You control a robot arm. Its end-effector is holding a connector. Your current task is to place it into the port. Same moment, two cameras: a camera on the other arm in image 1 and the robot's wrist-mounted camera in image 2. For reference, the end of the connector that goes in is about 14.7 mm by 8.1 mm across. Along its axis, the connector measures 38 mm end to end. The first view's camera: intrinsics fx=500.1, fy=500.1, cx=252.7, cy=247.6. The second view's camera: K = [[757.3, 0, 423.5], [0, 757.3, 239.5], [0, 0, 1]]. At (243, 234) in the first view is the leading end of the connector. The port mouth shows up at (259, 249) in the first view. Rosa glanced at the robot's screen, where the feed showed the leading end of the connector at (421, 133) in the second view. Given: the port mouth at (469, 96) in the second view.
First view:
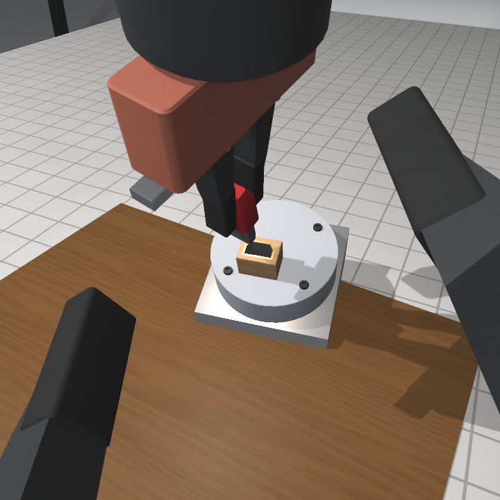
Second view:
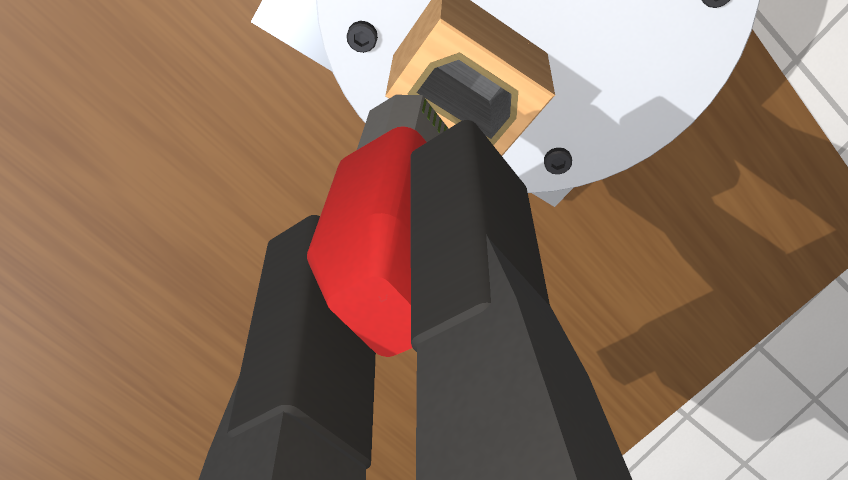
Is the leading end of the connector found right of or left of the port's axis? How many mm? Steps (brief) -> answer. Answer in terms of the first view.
Tip at (243, 234), port at (259, 249)
Gap along the axis ≈ 15.9 mm
Pushed straight in, it lands at (246, 250)
Its miss has a component of 13.1 px left
Scale that way ≈ 1.76 px/mm
Offset = 13.1 / 1.76 = 7.4 mm
Answer: left, 7.4 mm

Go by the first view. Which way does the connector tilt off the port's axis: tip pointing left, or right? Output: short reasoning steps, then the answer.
Tip at (243, 234)
20 mm back along its center line: (238, 212)
If it were straight, that would be at (240, 211)
The difference has a component of 2.1 px left
At about 1.97 px/mm, that's 2.1 / 1.97 = 1.1 mm
Its rear end leans asin(1.1 / 20) = 3° that way, so its tip points right
Answer: right

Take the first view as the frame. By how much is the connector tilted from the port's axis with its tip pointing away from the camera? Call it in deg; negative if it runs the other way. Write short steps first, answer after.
If it were straight, the connector would be seen about 36° from end-on
It's seen about 34° from end-on
Its rear end leans 36 - 34 = 2° closer to the camera, so its tip points farther from the camera
Answer: 2

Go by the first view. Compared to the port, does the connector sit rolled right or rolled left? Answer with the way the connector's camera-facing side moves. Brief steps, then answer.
Across its tip, its midline runs from (239, 239) to (247, 228)
Matched to the port, that would run from (241, 240) to (245, 227)
So it's rolled about 20° left
Answer: left
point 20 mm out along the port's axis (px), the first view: (256, 228)
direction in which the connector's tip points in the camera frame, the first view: [0.12, 0.52, 0.85]
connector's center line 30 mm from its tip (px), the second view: (392, 267)
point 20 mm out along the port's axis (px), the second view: (469, 161)
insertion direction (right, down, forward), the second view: [0.05, -0.62, 0.79]
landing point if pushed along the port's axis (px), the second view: (426, 84)

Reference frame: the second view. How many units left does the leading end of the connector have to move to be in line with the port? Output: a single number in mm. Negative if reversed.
-7.2

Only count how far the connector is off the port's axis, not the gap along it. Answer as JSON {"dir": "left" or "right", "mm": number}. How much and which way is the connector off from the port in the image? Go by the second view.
{"dir": "left", "mm": 7.2}
